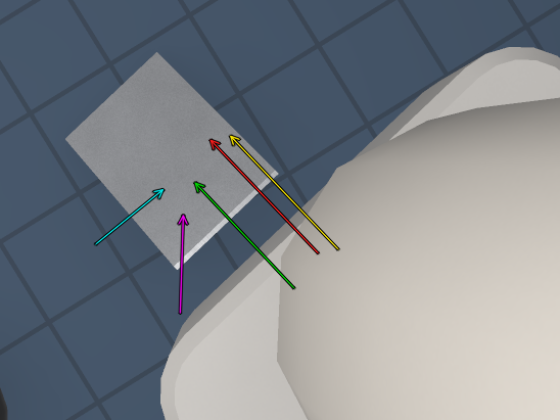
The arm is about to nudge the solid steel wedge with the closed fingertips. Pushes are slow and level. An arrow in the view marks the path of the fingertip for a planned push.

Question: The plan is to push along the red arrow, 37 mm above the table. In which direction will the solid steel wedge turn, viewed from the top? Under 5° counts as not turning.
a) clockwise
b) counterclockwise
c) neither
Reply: b
